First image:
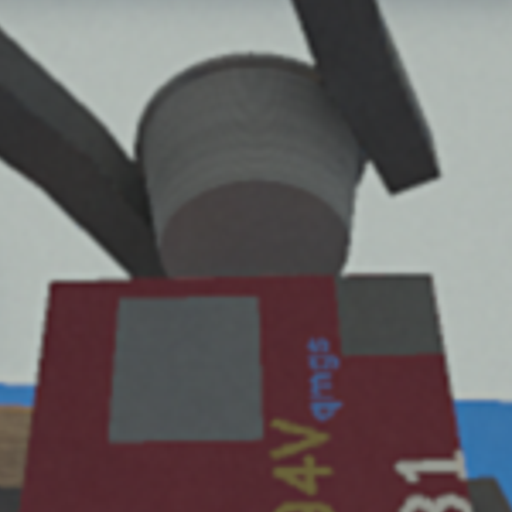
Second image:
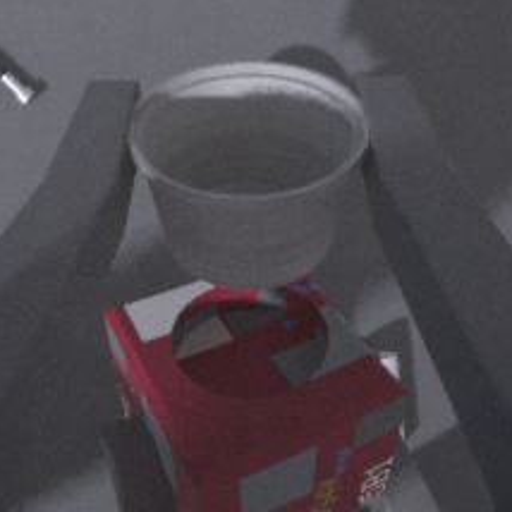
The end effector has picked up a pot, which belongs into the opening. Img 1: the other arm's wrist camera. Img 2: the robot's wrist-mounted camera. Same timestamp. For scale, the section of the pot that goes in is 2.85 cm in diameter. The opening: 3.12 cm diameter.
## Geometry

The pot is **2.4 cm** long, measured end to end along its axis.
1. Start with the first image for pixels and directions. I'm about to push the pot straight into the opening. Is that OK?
Yes. It's lined up and straight, so push it straight in.
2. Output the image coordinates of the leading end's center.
(254, 251)
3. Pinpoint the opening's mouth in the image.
(257, 403)
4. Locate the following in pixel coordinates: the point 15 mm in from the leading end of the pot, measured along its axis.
(252, 183)
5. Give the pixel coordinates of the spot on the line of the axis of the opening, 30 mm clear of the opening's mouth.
(252, 241)
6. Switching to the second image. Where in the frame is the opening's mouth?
(249, 336)
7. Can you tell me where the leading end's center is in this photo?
(249, 231)
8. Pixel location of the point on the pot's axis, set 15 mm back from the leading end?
(248, 165)
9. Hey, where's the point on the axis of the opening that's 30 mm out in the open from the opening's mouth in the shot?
(248, 228)
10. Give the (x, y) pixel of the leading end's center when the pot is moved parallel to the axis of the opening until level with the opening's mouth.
(250, 334)
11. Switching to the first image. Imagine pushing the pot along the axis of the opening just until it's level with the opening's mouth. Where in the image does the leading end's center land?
(259, 406)
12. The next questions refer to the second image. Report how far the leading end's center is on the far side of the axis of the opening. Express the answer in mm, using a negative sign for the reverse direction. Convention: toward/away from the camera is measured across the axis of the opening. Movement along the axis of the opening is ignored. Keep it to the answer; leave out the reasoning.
0.6
